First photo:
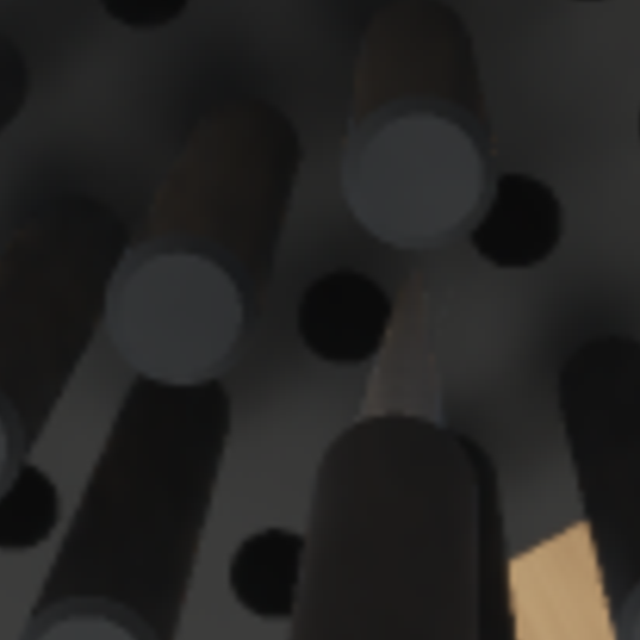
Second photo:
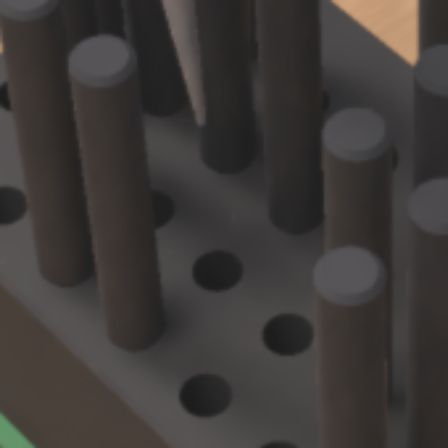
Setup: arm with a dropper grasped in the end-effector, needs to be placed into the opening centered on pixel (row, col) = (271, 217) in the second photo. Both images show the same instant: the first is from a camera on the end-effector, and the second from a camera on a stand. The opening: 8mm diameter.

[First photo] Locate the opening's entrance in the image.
x=515, y=221
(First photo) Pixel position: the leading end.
x=412, y=277
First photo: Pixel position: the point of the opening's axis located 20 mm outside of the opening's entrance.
x=526, y=269
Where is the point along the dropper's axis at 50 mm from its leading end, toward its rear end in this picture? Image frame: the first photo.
x=393, y=522
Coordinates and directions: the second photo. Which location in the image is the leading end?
x=202, y=121
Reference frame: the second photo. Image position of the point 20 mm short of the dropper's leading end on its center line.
x=184, y=31
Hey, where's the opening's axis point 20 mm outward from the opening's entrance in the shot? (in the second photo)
x=211, y=190
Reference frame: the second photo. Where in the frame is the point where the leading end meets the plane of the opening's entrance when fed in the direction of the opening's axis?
x=210, y=227
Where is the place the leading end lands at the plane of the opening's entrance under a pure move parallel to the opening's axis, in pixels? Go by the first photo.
x=412, y=215
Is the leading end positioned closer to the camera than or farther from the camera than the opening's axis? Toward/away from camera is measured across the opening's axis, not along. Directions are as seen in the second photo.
farther
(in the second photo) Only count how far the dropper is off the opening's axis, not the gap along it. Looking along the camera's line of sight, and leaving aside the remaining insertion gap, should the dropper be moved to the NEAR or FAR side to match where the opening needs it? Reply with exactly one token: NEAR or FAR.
NEAR
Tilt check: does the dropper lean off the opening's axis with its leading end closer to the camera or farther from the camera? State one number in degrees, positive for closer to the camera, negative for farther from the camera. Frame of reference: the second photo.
0.9
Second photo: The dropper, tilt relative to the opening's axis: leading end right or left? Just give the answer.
right
